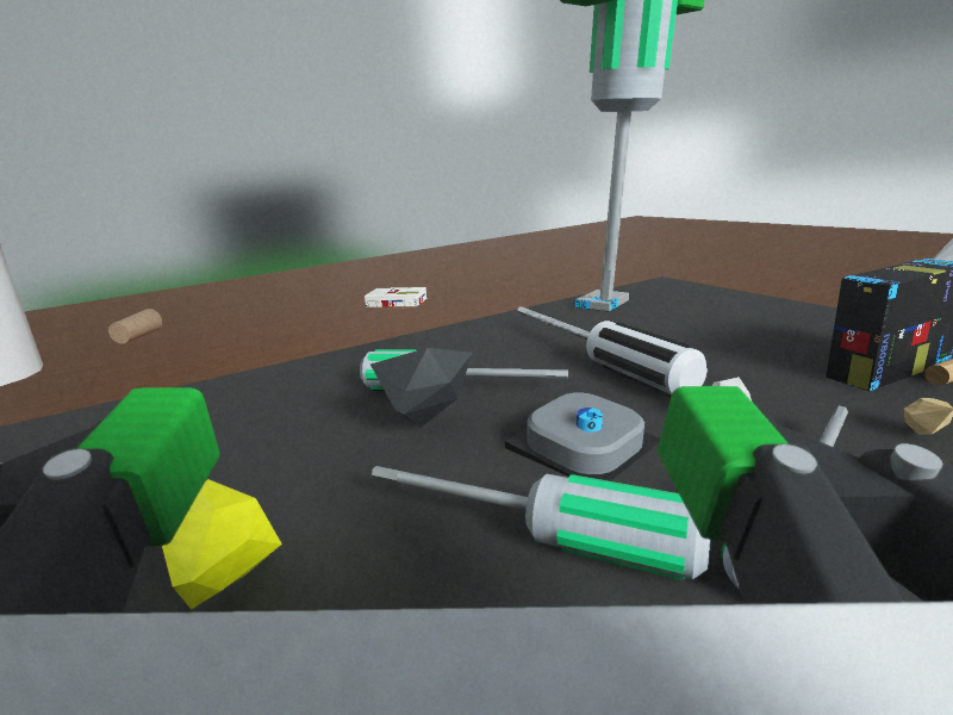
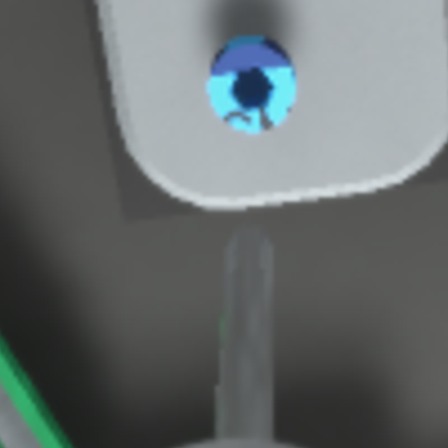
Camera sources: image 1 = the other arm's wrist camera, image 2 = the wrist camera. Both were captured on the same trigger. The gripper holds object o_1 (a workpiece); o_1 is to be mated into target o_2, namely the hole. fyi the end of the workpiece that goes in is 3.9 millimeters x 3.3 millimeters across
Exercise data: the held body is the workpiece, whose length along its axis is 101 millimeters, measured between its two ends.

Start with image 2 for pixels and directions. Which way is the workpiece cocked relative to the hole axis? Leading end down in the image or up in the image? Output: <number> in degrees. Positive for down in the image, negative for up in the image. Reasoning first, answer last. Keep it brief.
Leading end at (249, 245)
30 mm back along its center line: (245, 389)
If it were straight, that would be at (244, 381)
The difference has a component of 8.2 px down in the image
At about 13.39 px/mm, that's 8.2 / 13.39 = 0.6 mm
Its rear end leans asin(0.6 / 30) = 1° that way, so its leading end points up in the image
Answer: -1
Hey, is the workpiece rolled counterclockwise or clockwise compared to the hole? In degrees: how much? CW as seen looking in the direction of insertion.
Can't tell exactly from this view: somewhere between 12° clockwise and 17° counterclockwise. A closer look or another angle would help.
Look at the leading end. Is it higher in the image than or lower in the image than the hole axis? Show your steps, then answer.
Leading end at (249, 245), hole at (252, 88)
Gap along the axis ≈ 43.3 mm
Pushed straight in, it lands at (255, 116)
Its miss has a component of 27.5 px down in the image
Scale that way ≈ 9.59 px/mm
Offset = 27.5 / 9.59 = 2.9 mm
Answer: lower
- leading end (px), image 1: (605, 299)
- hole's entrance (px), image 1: (589, 413)
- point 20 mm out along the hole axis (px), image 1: (593, 362)
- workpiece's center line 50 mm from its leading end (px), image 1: (622, 130)
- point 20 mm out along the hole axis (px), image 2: (249, 138)
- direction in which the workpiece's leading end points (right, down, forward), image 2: [-0.02, -0.50, 0.87]
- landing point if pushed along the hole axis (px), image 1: (596, 416)
